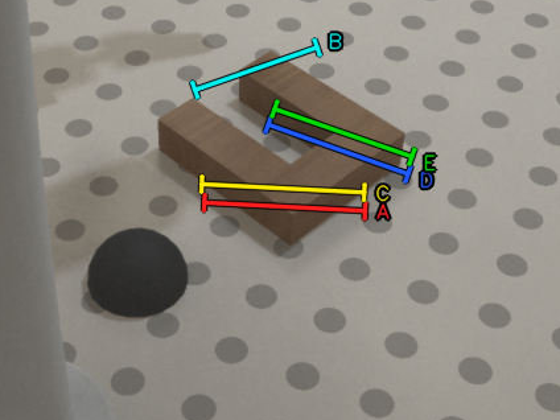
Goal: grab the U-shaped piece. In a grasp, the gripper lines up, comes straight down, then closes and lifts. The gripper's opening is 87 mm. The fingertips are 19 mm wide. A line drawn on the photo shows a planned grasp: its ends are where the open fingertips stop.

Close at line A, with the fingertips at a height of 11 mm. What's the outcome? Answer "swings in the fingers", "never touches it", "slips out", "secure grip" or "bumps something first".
slips out
